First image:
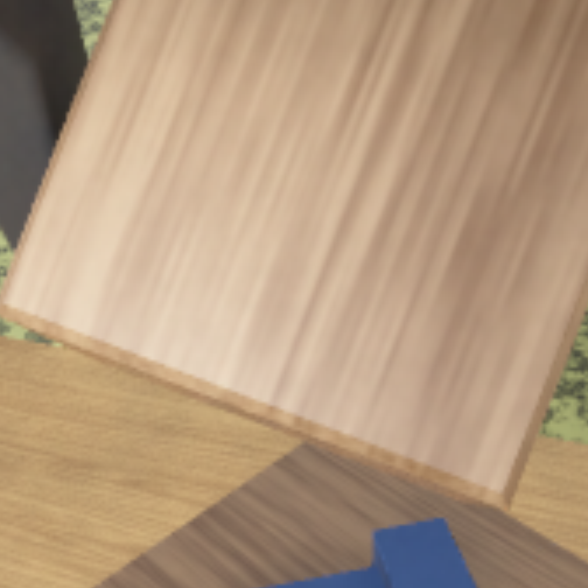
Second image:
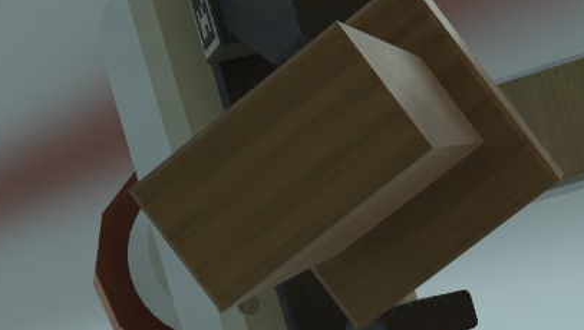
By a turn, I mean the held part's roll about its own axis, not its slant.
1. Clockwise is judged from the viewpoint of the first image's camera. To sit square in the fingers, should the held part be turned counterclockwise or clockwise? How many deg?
21° counterclockwise
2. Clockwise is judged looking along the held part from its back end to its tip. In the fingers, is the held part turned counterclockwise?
No
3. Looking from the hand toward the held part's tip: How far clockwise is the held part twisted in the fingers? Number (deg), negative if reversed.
21
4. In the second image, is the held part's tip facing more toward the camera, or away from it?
Toward
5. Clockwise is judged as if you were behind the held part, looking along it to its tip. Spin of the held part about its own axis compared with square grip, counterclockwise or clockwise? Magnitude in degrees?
21° clockwise
